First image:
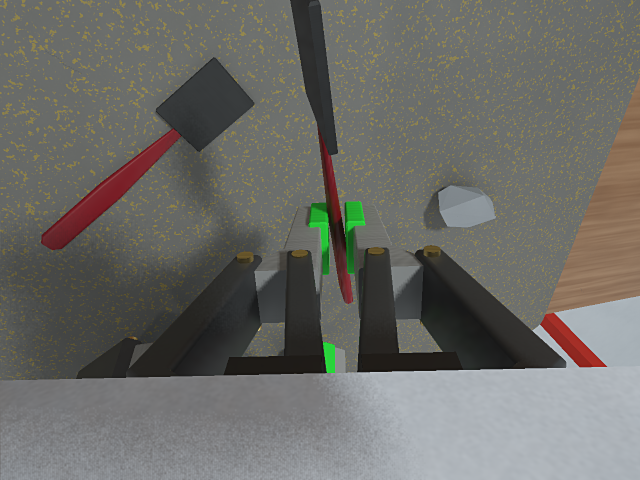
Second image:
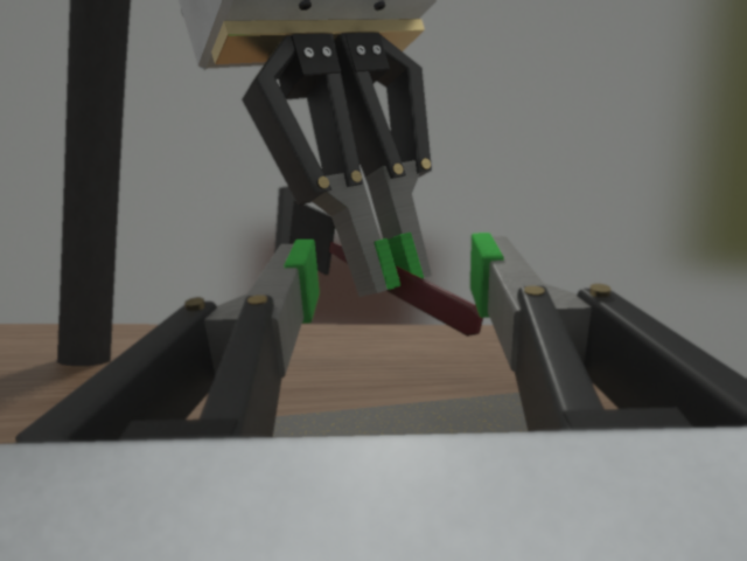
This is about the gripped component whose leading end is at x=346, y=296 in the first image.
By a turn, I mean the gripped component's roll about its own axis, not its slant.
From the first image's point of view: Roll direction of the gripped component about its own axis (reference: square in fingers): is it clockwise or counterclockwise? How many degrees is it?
Counterclockwise, 13°

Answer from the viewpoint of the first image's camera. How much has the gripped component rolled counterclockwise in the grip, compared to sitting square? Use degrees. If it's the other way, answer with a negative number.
13
